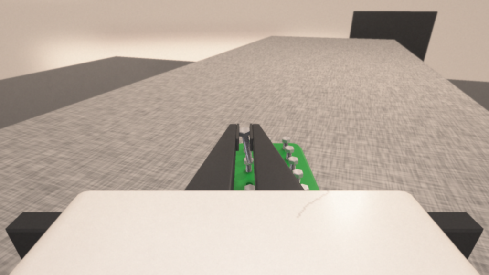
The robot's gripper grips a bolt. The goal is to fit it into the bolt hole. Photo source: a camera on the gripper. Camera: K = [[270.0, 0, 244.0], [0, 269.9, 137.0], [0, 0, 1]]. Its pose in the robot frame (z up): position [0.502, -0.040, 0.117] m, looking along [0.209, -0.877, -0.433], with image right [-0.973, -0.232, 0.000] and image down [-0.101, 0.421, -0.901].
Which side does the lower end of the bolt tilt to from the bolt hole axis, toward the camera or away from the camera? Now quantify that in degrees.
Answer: 7° away

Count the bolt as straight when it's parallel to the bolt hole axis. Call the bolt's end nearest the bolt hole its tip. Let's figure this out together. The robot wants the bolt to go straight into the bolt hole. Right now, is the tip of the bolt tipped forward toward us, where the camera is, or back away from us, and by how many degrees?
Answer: Back away from us, 7 degrees.

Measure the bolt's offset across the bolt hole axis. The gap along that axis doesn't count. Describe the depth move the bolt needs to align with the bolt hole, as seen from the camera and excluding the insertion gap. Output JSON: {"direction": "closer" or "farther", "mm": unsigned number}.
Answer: {"direction": "closer", "mm": 2.7}

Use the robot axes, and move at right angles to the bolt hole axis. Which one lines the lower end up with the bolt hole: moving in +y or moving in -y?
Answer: +y

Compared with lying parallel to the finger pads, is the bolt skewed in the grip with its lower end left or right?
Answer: Right

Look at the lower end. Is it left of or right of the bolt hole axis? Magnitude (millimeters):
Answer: 0.1 mm right

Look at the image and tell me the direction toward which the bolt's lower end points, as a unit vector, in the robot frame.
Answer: [-0.12, -0.15, -0.98]

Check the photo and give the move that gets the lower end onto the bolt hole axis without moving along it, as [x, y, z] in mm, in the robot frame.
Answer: [-0.4, 2.7, 0.0]

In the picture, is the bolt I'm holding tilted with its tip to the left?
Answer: No

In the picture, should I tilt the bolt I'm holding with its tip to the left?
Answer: Yes

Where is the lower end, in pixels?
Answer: [249, 161]

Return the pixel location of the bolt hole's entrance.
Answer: [249, 184]

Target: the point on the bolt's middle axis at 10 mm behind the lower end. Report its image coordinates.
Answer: [246, 144]

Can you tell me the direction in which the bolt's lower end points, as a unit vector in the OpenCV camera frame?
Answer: [0.15, 0.83, 0.54]

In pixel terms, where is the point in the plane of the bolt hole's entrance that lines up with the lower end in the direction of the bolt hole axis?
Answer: [249, 180]
